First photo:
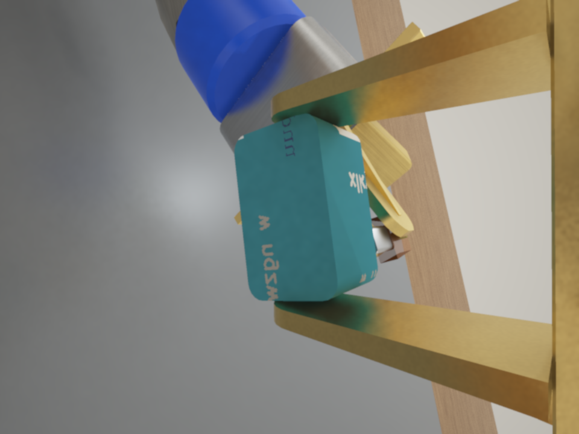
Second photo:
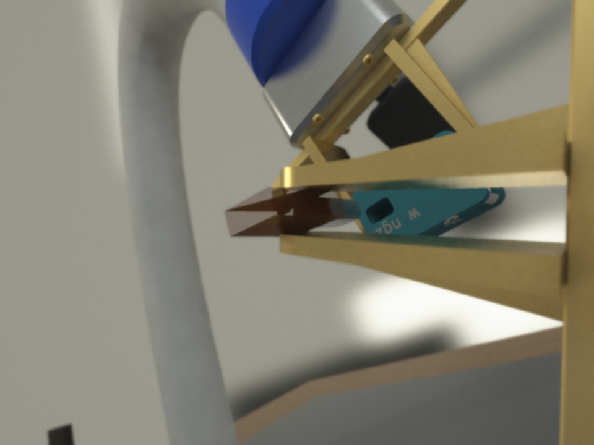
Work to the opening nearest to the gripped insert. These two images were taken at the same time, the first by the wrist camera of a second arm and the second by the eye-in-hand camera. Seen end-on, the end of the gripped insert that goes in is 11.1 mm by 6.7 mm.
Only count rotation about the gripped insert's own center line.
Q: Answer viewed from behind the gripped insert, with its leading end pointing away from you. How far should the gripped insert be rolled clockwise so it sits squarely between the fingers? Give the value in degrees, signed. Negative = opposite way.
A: 20
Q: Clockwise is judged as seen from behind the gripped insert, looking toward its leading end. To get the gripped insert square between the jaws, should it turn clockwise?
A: Yes
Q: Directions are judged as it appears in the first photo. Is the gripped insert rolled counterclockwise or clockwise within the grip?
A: Clockwise
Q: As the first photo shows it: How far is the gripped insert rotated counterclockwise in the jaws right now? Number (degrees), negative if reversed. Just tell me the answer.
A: -20
